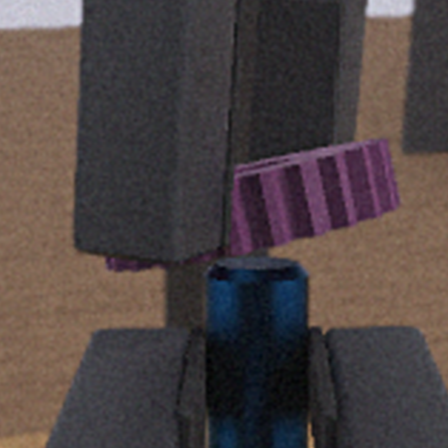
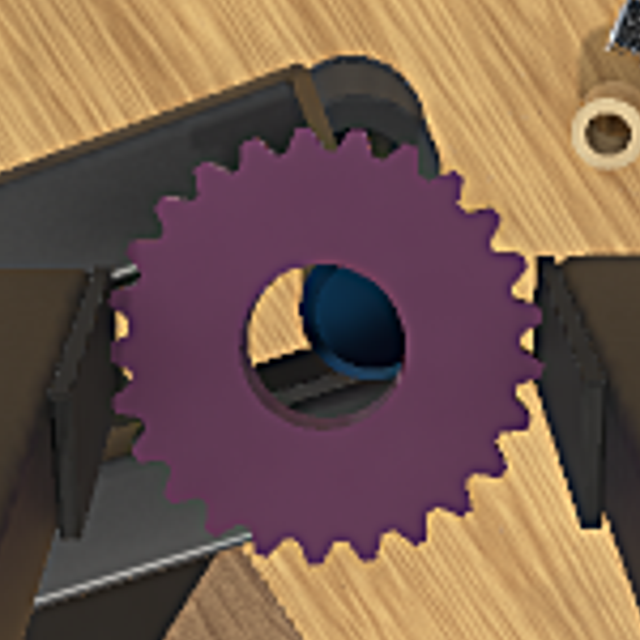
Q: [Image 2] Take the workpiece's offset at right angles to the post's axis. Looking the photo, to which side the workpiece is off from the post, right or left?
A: Left
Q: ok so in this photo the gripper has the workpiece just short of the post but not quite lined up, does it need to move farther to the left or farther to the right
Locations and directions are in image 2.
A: farther to the right
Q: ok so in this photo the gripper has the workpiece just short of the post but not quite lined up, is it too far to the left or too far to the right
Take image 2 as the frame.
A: too far to the left
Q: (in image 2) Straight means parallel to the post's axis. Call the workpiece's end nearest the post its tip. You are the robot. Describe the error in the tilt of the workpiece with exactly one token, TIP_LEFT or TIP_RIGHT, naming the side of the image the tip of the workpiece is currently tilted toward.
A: TIP_RIGHT
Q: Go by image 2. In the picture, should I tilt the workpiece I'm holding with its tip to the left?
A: Yes
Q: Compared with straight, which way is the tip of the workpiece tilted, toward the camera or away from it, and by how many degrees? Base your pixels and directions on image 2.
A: Away from the camera, 12°
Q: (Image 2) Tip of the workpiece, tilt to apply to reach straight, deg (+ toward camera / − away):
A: 12°
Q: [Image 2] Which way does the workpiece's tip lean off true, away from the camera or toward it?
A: Away
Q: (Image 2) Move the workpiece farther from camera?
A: No
